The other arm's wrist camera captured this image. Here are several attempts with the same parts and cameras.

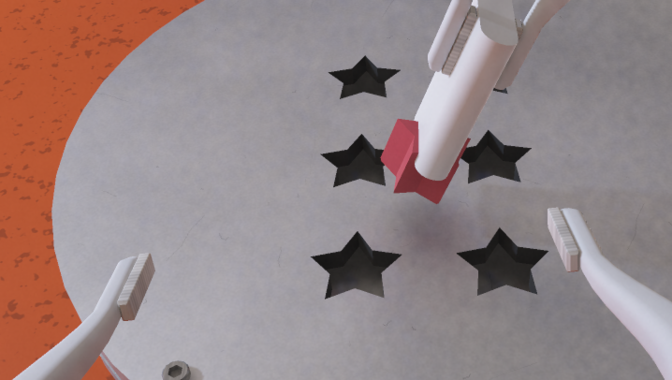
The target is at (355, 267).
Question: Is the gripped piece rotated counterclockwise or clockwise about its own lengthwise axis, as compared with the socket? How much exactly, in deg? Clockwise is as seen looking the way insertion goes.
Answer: Clockwise, 1°
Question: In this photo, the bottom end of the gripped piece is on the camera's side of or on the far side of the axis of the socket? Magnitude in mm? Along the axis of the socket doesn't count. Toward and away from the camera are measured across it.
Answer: Far side, 21.0 mm

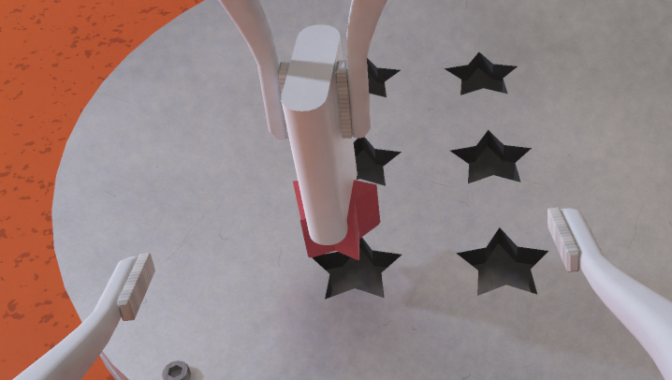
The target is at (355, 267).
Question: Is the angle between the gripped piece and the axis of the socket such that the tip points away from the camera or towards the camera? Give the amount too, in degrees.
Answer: Away, 4°
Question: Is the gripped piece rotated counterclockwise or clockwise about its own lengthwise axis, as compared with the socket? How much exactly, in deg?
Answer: Clockwise, 6°
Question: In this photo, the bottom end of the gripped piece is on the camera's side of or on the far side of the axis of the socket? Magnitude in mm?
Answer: Far side, 1.4 mm

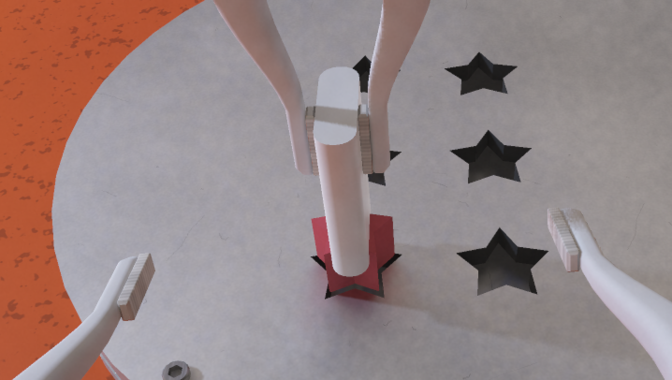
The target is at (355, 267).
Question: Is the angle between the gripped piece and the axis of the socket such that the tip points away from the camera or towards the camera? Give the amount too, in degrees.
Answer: 0°
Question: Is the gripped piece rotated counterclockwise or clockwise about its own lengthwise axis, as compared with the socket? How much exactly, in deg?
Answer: 0°
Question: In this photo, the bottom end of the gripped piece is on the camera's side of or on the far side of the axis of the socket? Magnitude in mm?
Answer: 0.0 mm

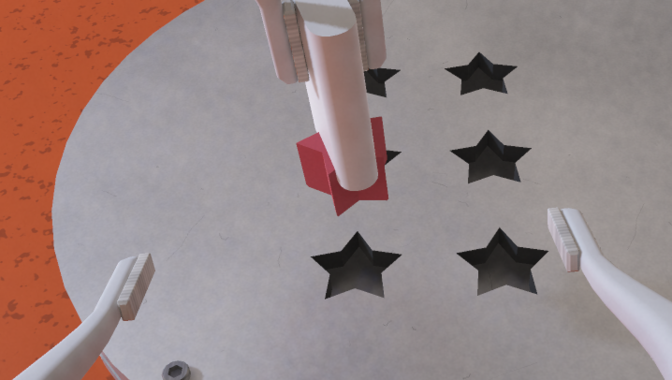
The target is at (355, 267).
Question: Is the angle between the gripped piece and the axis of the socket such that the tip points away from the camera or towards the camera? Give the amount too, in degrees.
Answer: Away, 4°
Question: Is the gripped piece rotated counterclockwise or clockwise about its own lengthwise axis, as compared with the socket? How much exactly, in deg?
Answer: Counterclockwise, 20°
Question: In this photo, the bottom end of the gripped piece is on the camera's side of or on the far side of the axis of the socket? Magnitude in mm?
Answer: Far side, 1.7 mm

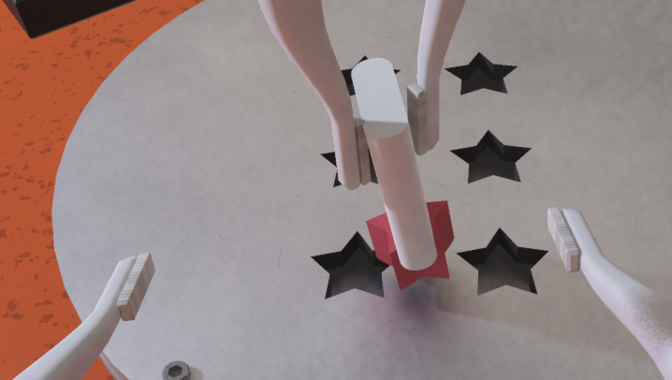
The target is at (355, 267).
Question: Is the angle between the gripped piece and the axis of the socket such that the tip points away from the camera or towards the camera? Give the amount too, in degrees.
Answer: Away, 1°
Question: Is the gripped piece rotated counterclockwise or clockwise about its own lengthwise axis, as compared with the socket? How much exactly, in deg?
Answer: Counterclockwise, 10°
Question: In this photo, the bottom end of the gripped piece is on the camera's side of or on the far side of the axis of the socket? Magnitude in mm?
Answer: Camera's side, 3.4 mm
